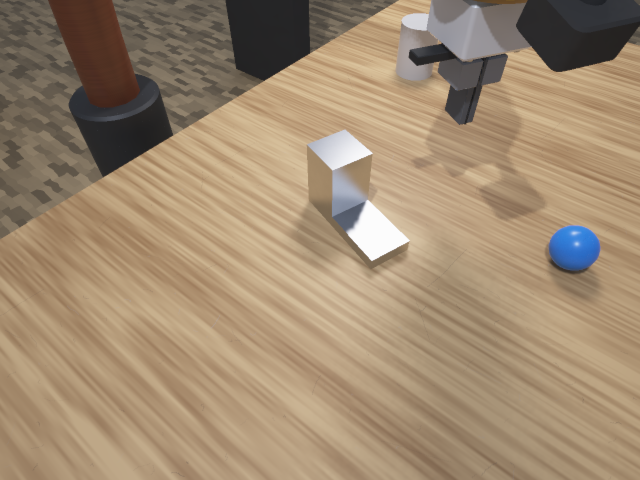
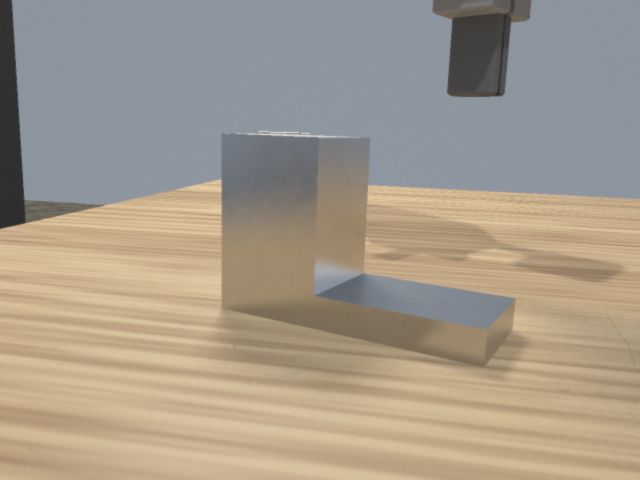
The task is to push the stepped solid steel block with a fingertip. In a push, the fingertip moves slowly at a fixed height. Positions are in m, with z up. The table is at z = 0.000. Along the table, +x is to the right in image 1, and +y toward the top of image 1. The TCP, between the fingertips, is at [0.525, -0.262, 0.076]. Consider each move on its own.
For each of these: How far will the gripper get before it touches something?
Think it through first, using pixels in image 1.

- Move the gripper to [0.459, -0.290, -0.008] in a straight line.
Path of the gripper's tip: [457, 116] to [363, 224]
Height above the table: 0.076 m to -0.008 m
After 0.076 m, a finger hits the stepped solid steel block at [371, 162].
Answer: About 0.076 m

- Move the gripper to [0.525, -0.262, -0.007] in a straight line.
Path of the gripper's tip: [457, 116] to [436, 199]
Height above the table: 0.076 m to -0.007 m
After 0.077 m, a finger hits the table at [443, 201].
Answer: About 0.077 m

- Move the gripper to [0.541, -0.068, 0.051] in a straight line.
Path of the gripper's tip: [457, 116] to [431, 32]
Height above the table: 0.076 m to 0.051 m
After 0.180 m, a finger hits the cylinder at [431, 31].
Answer: About 0.180 m
